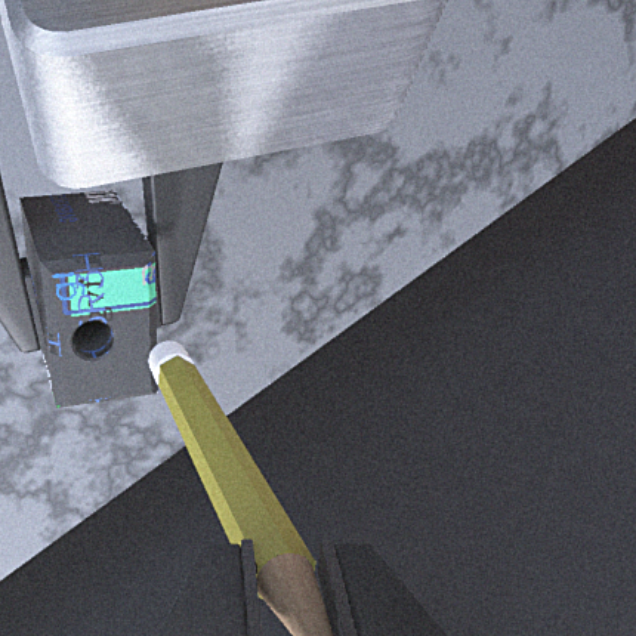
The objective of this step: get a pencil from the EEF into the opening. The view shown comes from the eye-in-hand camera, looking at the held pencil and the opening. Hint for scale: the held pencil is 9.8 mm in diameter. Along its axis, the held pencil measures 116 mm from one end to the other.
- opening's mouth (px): [93, 340]
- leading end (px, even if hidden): [167, 358]
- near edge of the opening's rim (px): [85, 323]
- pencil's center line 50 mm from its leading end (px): [213, 444]
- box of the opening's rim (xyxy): [72, 321, 114, 359]
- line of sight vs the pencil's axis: 22°
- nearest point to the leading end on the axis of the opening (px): [100, 358]
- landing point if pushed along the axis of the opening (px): [158, 340]
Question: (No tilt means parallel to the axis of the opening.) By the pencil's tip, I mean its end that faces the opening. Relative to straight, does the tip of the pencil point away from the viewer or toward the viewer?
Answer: away
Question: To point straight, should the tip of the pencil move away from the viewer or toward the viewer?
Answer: toward
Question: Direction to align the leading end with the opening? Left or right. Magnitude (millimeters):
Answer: left, 14.9 mm
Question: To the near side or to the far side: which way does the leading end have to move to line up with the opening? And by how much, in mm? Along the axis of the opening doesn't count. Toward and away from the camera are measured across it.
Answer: near side, 7.7 mm
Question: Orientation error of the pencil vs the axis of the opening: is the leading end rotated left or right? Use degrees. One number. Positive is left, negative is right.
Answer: -1
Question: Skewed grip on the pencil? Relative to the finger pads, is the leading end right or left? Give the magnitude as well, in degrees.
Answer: left, 12°
